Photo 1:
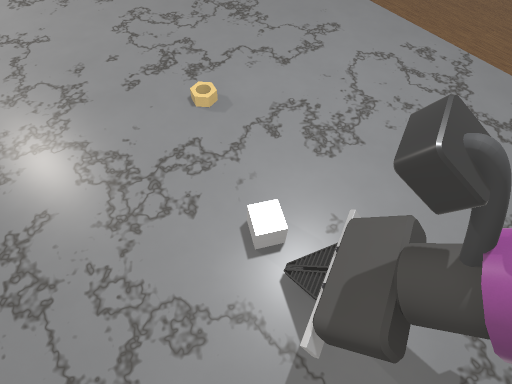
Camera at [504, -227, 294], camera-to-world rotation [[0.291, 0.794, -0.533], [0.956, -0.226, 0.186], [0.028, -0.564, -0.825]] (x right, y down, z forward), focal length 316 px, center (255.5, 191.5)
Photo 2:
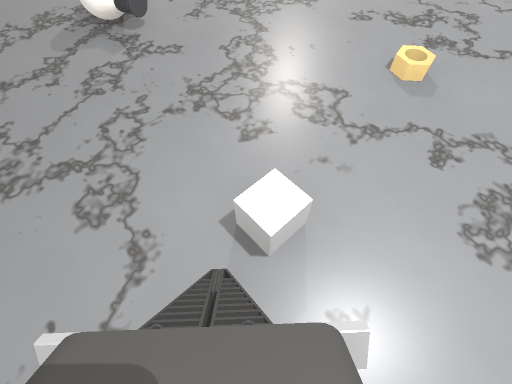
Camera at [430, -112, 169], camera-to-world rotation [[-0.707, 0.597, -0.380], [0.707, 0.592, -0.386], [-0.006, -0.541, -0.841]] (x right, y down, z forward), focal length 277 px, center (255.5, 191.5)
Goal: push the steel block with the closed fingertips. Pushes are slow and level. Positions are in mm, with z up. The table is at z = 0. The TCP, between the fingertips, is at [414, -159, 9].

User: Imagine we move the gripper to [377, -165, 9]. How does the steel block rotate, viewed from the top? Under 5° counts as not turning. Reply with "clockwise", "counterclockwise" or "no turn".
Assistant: no turn

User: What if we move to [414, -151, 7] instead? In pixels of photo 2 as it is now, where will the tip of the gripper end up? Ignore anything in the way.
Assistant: [229, 289]

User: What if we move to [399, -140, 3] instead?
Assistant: [261, 285]
